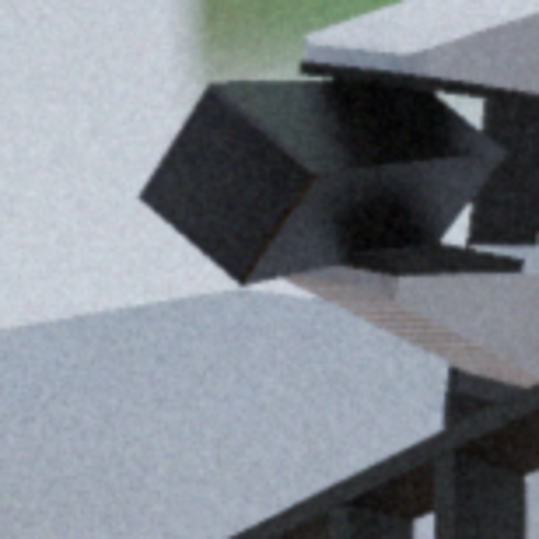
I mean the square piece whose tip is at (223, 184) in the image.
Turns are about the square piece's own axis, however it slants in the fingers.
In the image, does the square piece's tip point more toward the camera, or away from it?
Toward
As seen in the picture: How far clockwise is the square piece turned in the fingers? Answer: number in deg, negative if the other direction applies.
31
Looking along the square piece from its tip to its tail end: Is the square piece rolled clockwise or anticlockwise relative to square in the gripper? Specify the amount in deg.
31 degrees clockwise
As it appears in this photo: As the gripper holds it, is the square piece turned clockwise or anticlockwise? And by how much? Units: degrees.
31 degrees clockwise
